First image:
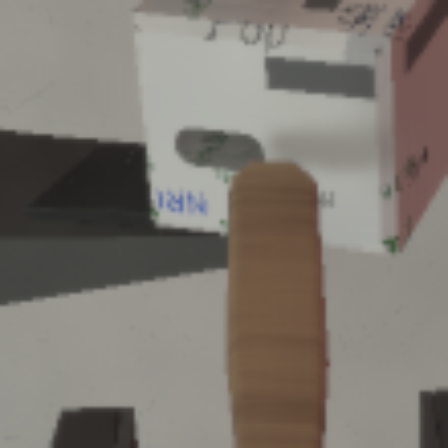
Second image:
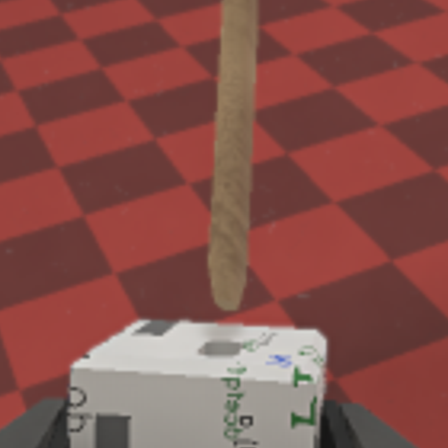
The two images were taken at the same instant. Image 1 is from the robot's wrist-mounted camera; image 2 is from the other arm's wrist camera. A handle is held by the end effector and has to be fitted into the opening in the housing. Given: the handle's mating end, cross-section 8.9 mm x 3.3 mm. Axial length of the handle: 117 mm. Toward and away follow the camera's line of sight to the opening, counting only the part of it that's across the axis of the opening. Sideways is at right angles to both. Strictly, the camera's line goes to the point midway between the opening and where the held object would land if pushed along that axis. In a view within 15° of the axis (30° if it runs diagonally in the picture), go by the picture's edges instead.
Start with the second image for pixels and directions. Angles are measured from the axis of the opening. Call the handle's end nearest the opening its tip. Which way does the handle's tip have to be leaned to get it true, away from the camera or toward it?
Away
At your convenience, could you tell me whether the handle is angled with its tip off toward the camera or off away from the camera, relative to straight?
Toward
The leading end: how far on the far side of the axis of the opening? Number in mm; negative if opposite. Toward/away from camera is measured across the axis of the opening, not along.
7
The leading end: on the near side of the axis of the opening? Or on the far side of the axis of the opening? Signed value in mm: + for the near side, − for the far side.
-7
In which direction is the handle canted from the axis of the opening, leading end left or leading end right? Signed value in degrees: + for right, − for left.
0
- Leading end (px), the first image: [273, 169]
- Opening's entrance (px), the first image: [219, 150]
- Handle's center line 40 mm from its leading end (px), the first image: [277, 373]
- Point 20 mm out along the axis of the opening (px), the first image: [143, 243]
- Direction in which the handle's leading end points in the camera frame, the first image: [-0.01, -0.48, 0.88]
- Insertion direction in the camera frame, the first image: [0.34, -0.50, 0.79]
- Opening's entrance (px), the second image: [221, 348]
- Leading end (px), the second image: [226, 305]
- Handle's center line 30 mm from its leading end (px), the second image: [237, 72]
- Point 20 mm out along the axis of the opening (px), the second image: [229, 165]
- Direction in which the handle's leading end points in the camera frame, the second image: [-0.04, 0.95, -0.30]
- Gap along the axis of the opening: 4 mm
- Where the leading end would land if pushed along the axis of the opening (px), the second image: [224, 337]
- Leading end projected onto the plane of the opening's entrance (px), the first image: [285, 152]
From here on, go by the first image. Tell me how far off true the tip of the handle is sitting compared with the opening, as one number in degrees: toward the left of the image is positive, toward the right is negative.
15°
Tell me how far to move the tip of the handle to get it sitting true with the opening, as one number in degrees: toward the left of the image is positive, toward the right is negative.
-15°
